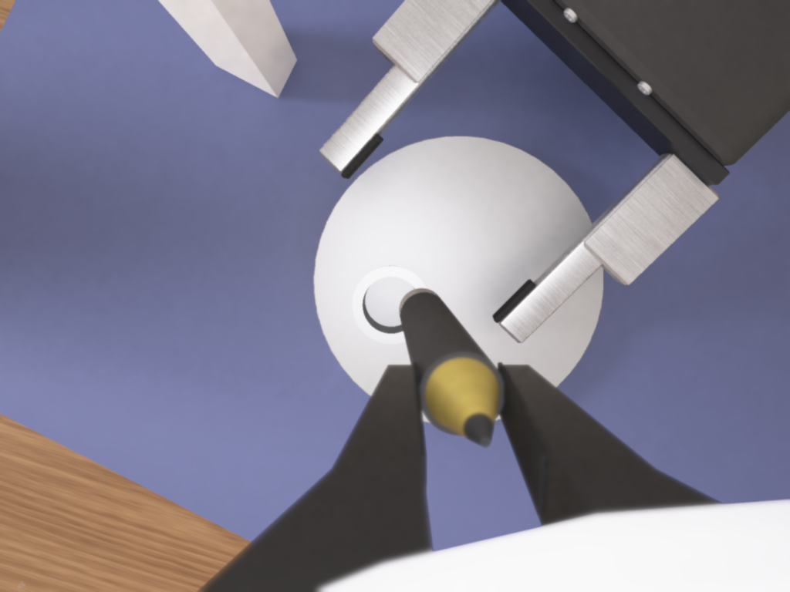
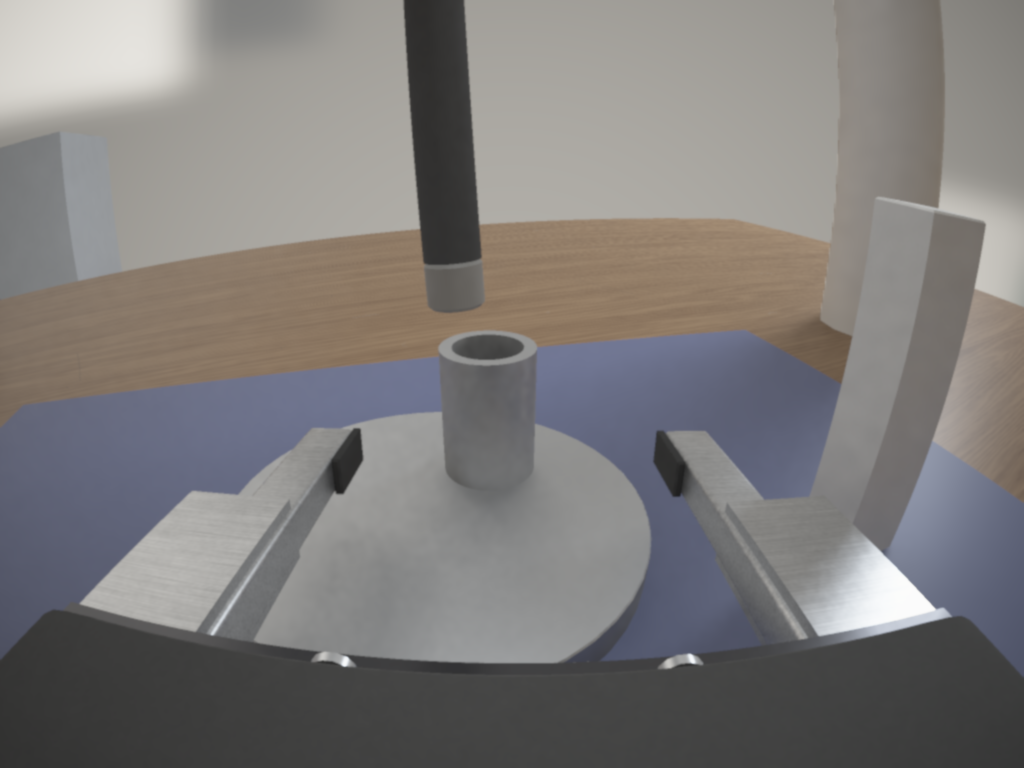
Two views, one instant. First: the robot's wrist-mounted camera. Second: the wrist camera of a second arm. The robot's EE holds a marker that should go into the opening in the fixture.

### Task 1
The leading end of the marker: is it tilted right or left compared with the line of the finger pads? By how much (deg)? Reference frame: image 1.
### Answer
left, 1.7°
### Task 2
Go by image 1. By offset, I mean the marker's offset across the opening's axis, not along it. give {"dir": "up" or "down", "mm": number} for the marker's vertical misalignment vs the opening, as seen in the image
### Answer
{"dir": "down", "mm": 0.7}
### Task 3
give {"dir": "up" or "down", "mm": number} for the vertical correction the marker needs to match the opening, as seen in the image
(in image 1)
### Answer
{"dir": "up", "mm": 0.7}
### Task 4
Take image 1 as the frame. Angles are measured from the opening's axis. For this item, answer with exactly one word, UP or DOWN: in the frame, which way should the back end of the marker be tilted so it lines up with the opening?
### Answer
UP
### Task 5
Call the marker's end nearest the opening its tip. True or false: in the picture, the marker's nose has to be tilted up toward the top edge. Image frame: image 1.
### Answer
False
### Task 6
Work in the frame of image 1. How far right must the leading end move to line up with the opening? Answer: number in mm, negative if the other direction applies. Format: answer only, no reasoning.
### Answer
-9.7
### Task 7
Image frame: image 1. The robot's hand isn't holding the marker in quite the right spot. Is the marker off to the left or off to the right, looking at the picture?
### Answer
It's off to the right.
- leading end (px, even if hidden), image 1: (421, 310)
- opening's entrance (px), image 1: (391, 305)
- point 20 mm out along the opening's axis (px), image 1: (391, 309)
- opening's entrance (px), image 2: (487, 346)
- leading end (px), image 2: (456, 306)
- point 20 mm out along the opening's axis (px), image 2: (487, 274)
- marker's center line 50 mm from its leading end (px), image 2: (440, 108)
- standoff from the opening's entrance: 13.2 mm
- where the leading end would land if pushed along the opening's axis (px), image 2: (458, 354)
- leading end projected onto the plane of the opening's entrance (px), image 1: (419, 307)
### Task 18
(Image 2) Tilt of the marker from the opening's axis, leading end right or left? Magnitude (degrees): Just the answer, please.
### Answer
right, 3.6°
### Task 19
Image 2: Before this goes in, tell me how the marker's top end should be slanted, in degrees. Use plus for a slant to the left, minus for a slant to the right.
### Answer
-3.6°
